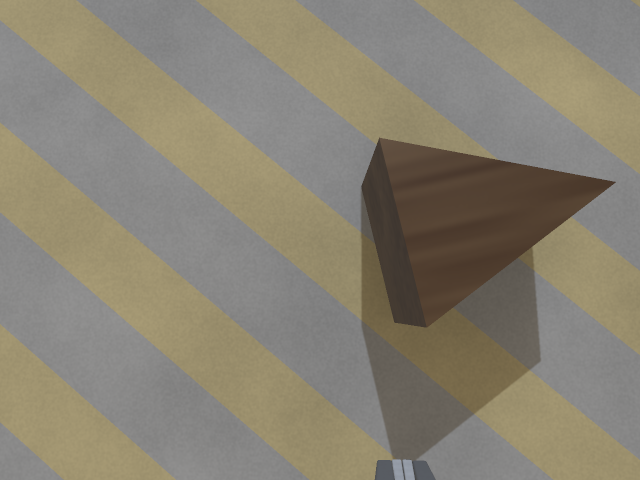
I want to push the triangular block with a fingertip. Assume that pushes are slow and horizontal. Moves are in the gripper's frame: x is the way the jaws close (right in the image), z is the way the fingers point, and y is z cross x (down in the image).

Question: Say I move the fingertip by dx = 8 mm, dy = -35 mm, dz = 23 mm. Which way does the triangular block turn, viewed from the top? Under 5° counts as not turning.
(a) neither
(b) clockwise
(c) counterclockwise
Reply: b

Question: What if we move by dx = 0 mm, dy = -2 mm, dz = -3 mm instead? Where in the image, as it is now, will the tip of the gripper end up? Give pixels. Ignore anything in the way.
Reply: (402, 479)
